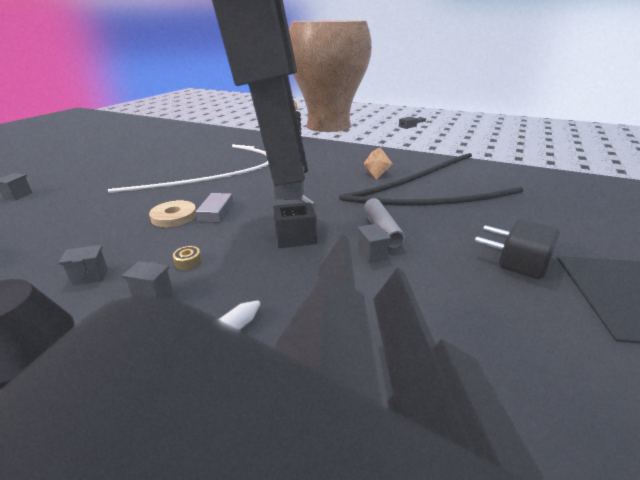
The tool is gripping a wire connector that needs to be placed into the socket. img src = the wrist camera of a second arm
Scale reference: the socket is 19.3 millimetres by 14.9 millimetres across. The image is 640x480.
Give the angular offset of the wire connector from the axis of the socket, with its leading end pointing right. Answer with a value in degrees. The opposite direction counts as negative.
0

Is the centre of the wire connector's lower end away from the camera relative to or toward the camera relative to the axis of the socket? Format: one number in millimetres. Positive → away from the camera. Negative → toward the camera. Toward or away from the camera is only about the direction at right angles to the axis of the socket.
-0.6

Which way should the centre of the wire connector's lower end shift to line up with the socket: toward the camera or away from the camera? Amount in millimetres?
Away, 0.6 mm

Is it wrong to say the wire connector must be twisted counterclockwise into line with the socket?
No

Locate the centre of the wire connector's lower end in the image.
(289, 195)

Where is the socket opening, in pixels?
(294, 210)

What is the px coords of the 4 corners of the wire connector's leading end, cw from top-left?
(277, 189), (304, 190), (301, 200), (274, 199)

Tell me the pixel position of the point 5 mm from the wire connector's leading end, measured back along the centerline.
(289, 188)

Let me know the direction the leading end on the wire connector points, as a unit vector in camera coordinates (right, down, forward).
[0.00, 0.82, 0.57]

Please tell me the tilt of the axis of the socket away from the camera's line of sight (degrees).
63°

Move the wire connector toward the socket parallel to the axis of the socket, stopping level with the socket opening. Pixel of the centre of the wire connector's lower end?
(290, 211)

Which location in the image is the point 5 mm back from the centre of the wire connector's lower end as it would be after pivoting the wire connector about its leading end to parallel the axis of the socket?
(289, 188)

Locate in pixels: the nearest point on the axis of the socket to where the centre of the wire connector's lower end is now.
(293, 194)
